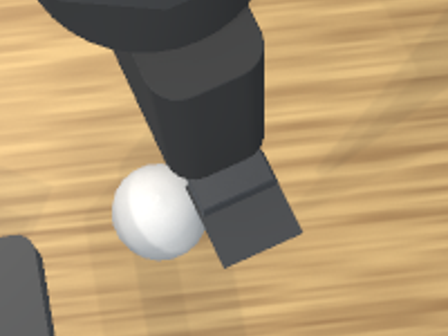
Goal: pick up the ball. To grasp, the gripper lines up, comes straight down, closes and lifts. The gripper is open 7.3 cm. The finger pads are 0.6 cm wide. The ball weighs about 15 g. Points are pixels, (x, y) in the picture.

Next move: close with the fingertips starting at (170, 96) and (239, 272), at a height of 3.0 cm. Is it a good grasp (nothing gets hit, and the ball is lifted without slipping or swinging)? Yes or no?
No
